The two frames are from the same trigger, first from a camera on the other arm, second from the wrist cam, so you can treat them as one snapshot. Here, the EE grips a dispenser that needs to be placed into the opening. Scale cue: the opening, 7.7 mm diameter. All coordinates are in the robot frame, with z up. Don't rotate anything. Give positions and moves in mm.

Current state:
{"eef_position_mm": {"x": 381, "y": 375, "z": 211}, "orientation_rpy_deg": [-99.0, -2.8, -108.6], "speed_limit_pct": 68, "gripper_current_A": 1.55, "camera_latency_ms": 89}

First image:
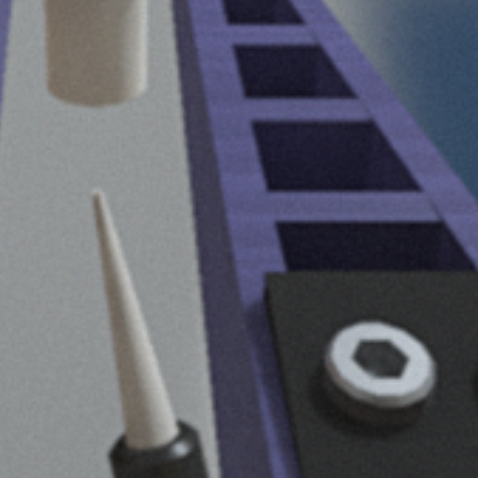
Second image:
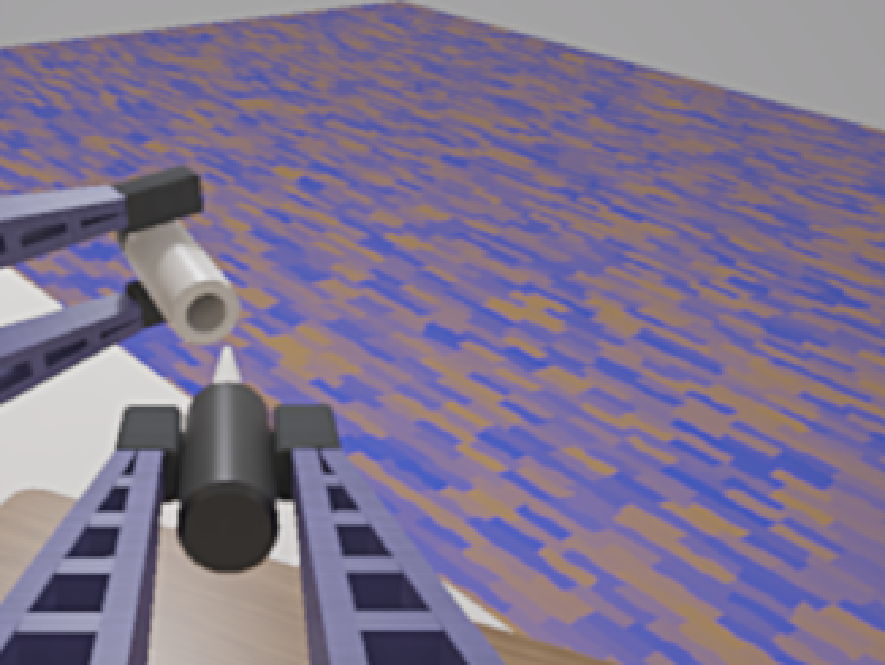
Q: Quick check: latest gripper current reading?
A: 1.55 A
